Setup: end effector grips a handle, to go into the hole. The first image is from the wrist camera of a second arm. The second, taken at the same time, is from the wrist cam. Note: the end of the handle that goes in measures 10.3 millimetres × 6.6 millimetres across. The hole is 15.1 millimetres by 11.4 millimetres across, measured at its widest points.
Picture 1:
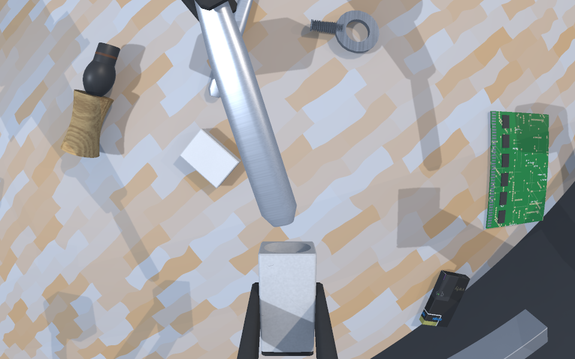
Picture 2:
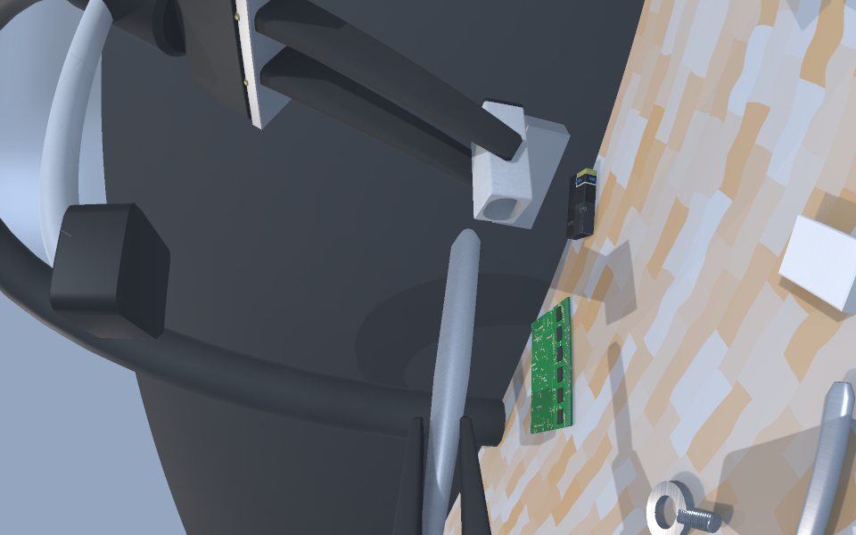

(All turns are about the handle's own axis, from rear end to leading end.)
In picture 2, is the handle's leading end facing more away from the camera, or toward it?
away

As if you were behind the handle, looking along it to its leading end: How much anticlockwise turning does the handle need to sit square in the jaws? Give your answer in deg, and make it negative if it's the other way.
29.7

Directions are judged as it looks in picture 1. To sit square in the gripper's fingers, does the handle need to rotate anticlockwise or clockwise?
anticlockwise
